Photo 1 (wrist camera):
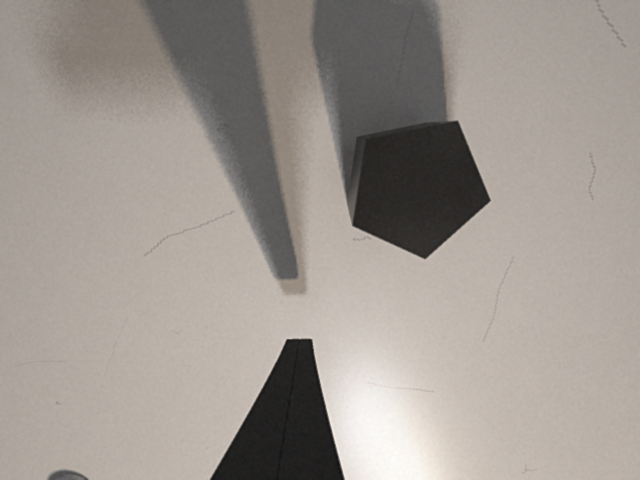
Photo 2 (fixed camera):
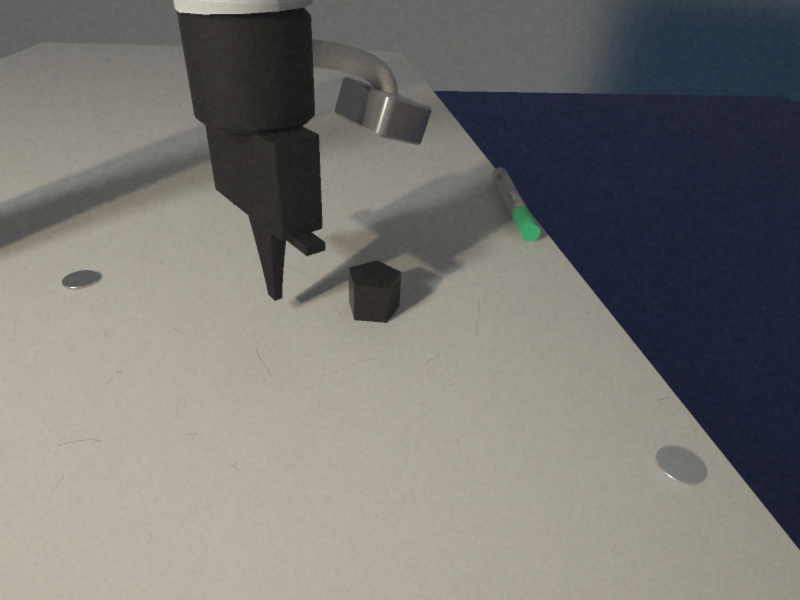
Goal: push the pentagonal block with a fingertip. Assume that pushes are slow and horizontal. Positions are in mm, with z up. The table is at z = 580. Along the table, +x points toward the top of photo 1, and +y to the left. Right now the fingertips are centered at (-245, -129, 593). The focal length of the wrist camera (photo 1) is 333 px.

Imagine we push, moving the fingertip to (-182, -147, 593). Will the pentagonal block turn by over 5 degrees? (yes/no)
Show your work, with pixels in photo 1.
The push goes from (299, 344) to (358, 164).
In photo 1, it goes mostly up.
The center of mass is at (405, 183).
The push's line passes left of the center of mass.
Pushing up, left of the center of mass, turns it clockwise.
Answer: yes

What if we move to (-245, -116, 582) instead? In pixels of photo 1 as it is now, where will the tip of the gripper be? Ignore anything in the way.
(269, 326)

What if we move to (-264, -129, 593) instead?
(300, 387)

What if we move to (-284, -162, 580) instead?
(381, 404)

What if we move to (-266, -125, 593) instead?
(289, 391)

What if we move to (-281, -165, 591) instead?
(393, 419)
